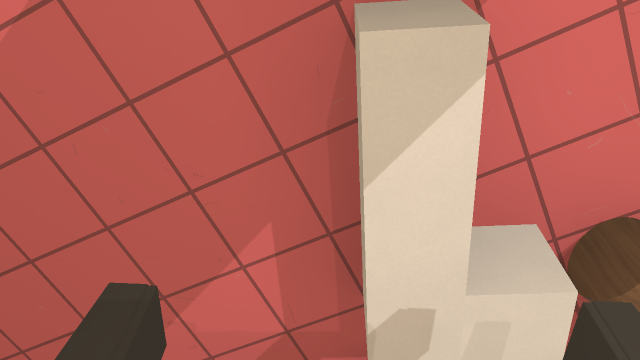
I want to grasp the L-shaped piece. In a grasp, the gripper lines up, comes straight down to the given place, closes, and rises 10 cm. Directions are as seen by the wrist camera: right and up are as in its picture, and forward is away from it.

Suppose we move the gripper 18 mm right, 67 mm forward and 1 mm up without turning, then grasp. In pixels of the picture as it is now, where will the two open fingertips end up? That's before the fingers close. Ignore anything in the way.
(284, 255) and (525, 264)

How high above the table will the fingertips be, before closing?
4 mm

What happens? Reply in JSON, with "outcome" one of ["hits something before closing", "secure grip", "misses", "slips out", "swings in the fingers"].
{"outcome": "hits something before closing"}
